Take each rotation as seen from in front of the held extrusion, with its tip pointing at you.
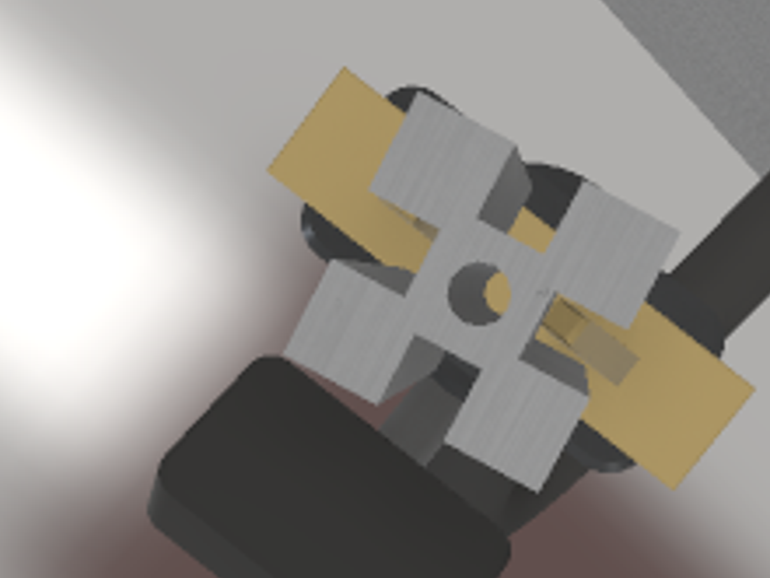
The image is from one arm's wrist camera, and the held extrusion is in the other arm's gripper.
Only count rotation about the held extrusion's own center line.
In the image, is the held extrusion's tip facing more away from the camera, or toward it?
toward
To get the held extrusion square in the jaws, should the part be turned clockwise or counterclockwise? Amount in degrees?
clockwise, 10°
